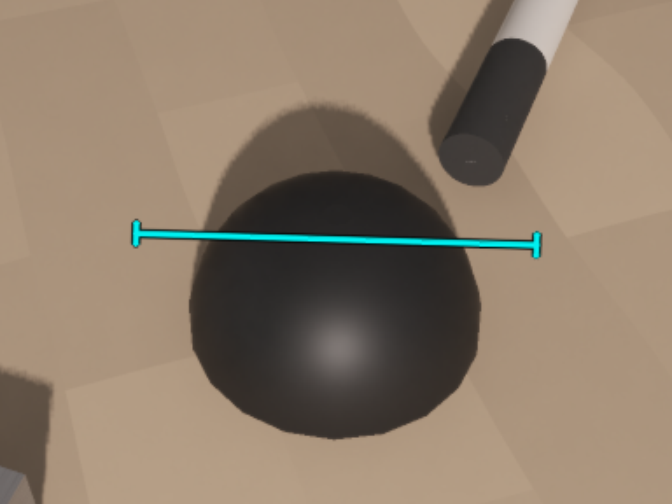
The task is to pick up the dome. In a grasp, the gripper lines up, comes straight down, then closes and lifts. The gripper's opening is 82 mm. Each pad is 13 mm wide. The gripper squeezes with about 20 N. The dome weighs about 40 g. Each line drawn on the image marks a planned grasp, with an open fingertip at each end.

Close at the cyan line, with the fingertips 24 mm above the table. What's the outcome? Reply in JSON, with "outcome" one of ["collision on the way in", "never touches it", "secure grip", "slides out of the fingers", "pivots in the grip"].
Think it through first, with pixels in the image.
Open fingertips: [136, 233] and [536, 245]
Way in: clear.
The fingers overlap it by 8 mm from their tips.
They meet a corner or a slope.
That's too steep for friction to hold.
Answer: {"outcome": "slides out of the fingers"}
